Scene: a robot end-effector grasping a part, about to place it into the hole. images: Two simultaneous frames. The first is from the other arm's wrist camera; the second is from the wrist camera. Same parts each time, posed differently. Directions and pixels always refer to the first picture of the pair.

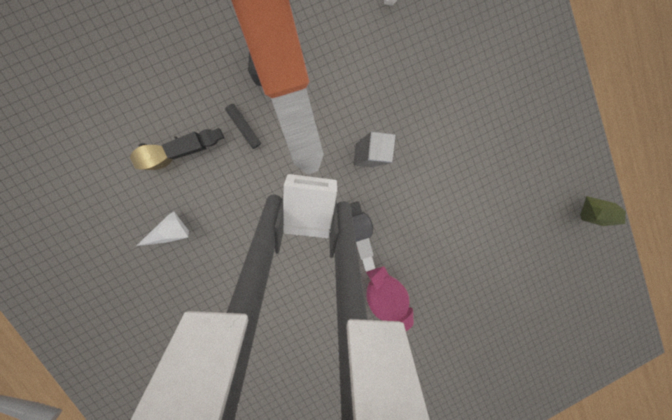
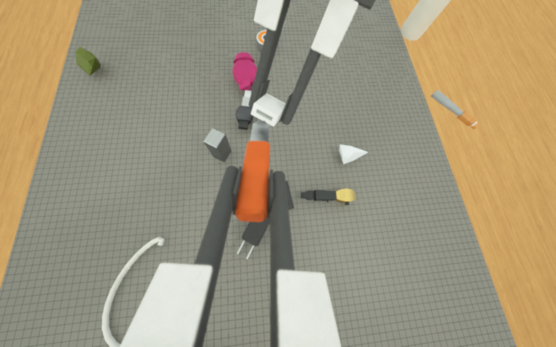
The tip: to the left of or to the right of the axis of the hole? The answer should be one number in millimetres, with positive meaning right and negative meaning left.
+0.1
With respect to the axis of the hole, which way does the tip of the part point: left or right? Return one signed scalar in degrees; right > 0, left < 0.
+21
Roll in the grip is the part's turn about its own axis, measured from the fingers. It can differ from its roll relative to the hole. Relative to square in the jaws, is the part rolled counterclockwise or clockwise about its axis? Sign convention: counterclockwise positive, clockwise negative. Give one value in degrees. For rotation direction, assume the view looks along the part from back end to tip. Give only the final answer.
+6
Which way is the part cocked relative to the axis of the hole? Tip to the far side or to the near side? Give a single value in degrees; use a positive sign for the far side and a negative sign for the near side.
0
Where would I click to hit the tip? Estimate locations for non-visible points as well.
[312, 172]
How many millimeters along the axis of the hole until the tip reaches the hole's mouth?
3.5 mm

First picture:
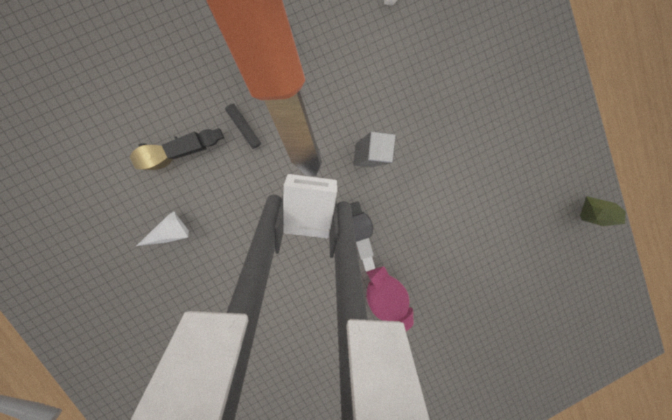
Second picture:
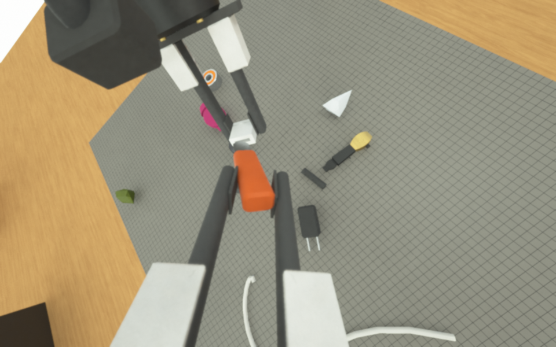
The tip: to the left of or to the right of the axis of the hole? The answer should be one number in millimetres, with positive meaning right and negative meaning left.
-0.4
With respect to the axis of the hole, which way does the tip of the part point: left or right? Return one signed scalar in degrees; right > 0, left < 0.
+21
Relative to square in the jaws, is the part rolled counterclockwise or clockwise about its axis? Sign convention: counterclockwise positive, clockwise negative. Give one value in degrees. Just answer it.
+4
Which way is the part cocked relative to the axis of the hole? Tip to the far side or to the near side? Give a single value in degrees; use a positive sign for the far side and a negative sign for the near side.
+13
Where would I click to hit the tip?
[311, 175]
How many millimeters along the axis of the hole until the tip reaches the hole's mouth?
7.1 mm
